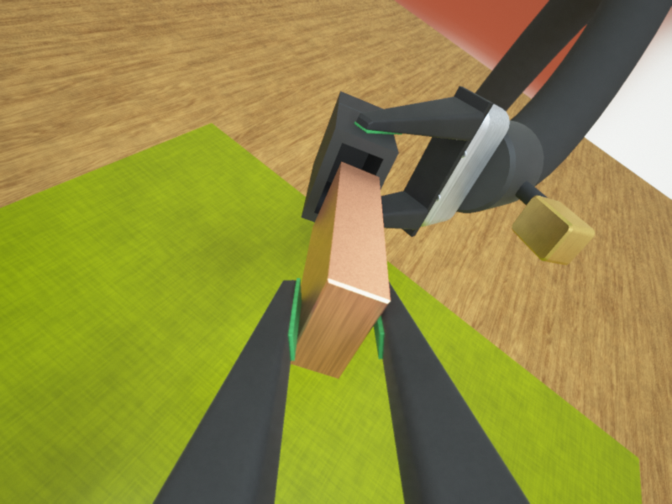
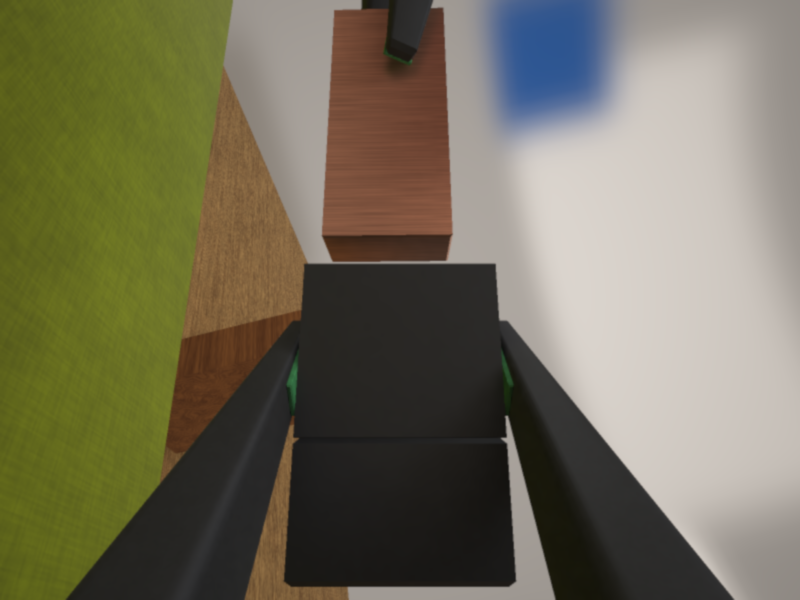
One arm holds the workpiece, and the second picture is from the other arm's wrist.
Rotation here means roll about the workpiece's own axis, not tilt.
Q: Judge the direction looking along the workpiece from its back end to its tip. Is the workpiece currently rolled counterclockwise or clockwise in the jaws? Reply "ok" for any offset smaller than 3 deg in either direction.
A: clockwise
